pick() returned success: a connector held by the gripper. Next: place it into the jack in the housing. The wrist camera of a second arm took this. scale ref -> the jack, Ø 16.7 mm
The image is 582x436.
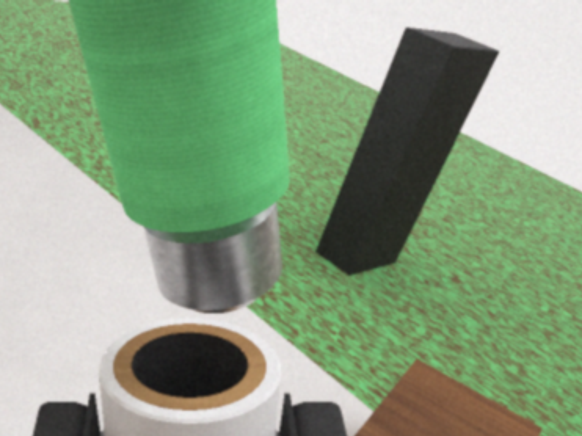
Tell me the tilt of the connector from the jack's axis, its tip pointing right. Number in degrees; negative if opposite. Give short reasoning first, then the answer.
Tip at (221, 287)
30 mm back along its center line: (179, 39)
If it were straight, that would be at (229, 27)
The difference has a component of 49.4 px left
At about 9.88 px/mm, that's 49.4 / 9.88 = 5.0 mm
Its rear end leans asin(5.0 / 30) = 10° that way, so its tip points right
So: 10

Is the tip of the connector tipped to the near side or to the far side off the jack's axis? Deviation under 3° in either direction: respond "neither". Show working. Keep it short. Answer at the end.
If it were straight, the connector would be seen about 62° from end-on
It's seen about 56° from end-on
Its rear end leans 62 - 56 = 6° to the near side, so its tip points to the far side
So: Far side

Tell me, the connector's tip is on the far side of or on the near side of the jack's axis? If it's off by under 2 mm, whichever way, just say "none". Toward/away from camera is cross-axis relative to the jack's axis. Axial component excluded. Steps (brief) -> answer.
Tip at (221, 287), jack at (189, 362)
Gap along the axis ≈ 12.6 mm
Pushed straight in, it lands at (218, 367)
Its miss has a component of 3.9 px to the near side
Scale that way ≈ 3.99 px/mm
Offset = 3.9 / 3.99 = 1.0 mm
So: none

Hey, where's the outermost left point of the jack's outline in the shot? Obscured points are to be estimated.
(131, 362)

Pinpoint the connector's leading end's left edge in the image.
(179, 292)

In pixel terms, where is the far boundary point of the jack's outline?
(191, 332)
